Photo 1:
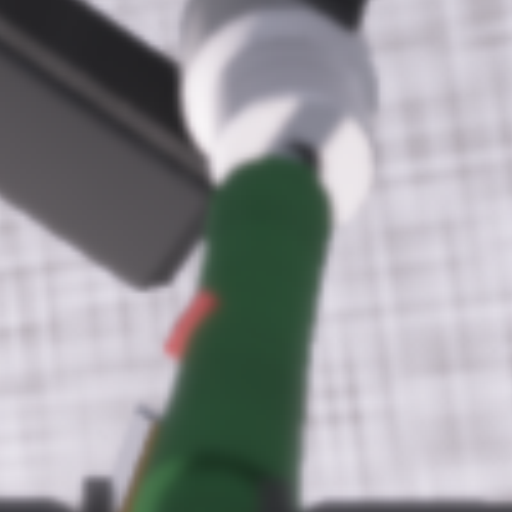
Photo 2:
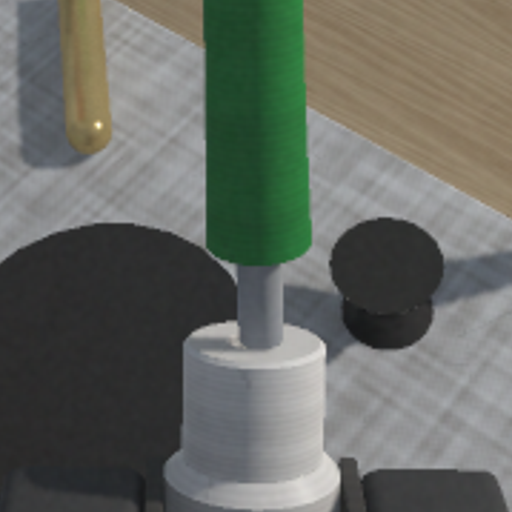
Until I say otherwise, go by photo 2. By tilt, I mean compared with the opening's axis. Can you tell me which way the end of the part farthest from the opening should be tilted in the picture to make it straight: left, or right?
Right
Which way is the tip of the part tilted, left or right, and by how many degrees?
Right, 2 degrees
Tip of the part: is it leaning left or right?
Right.
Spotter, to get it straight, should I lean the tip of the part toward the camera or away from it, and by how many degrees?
Toward the camera, 12°
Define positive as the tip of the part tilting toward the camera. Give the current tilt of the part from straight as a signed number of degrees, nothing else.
-12
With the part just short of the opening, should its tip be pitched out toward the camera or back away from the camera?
Out toward the camera
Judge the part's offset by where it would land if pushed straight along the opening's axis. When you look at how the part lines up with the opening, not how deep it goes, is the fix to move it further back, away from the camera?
Yes
